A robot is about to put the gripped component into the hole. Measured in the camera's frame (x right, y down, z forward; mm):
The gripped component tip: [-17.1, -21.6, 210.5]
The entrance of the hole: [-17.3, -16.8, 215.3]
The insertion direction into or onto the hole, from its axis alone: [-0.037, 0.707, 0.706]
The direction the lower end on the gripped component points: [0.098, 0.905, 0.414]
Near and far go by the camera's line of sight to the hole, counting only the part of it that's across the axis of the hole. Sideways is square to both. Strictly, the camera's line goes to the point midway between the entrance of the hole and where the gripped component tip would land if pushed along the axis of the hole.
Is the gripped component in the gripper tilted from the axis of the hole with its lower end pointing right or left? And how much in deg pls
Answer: 6 degrees right

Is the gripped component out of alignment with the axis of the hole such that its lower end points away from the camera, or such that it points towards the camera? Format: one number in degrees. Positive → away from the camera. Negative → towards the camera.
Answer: -21

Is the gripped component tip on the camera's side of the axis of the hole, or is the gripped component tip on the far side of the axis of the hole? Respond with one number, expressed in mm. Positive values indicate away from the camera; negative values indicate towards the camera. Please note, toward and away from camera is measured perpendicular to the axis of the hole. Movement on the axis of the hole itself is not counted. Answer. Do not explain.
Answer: -0.1
